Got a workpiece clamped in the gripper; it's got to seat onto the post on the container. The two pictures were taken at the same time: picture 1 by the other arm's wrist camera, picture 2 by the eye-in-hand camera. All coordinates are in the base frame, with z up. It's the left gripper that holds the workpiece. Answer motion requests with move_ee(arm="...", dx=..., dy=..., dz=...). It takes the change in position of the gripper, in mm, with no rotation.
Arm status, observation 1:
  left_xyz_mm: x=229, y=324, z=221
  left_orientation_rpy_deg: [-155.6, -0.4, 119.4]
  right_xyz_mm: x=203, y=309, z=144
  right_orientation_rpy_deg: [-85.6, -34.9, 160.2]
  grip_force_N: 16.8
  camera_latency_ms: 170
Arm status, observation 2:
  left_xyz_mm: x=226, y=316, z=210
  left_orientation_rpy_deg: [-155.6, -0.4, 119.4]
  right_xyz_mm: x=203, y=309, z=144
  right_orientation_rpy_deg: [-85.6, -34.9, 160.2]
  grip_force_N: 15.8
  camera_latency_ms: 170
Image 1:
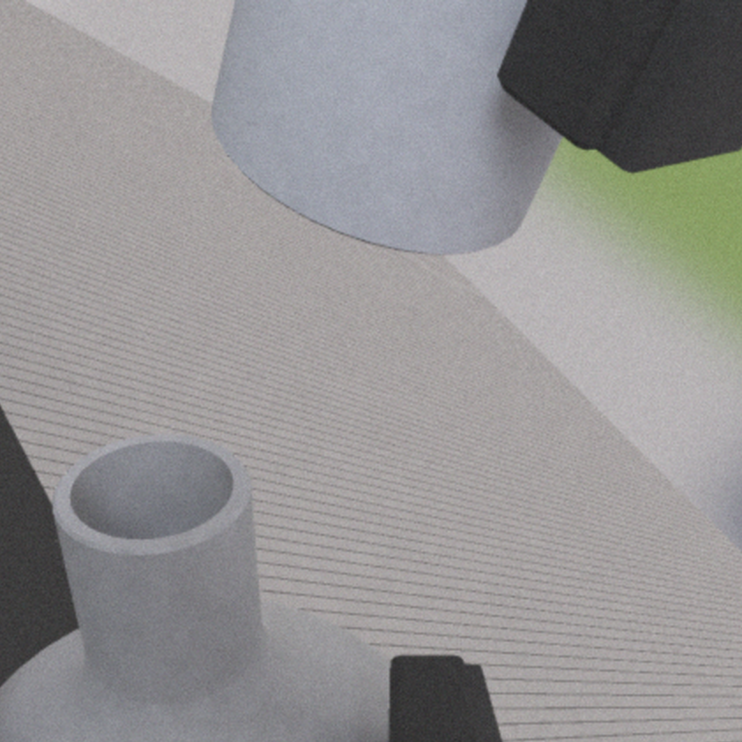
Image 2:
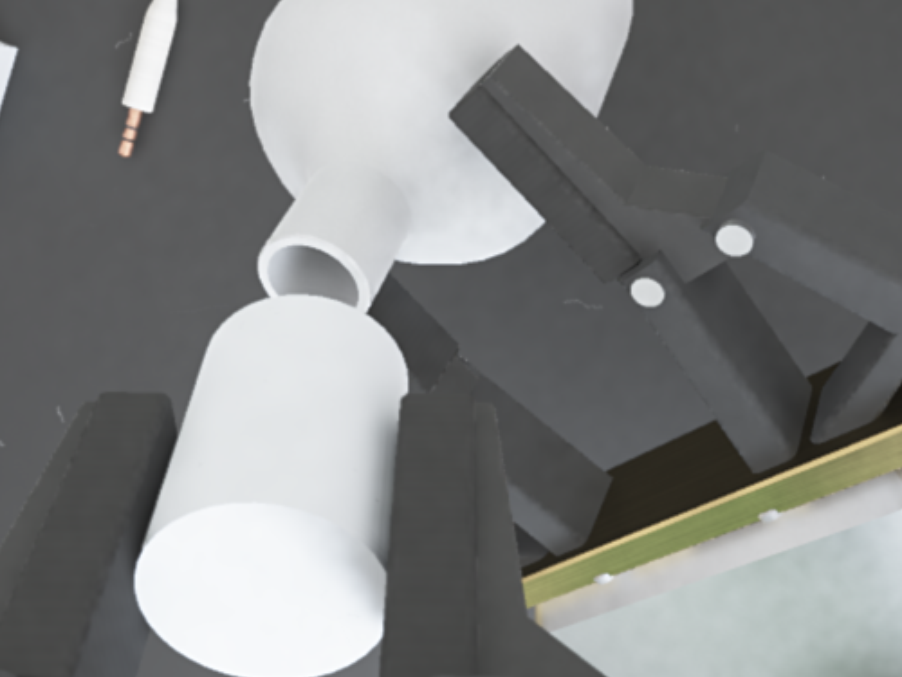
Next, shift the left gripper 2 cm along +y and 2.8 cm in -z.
move_ee(arm="left", dx=0, dy=20, dz=-28)
